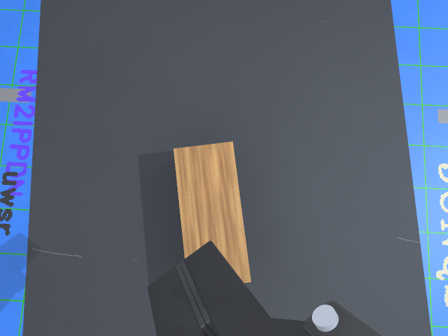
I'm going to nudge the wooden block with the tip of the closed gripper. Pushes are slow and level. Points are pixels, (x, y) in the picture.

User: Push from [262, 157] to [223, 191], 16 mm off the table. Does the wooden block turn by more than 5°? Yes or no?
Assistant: Yes
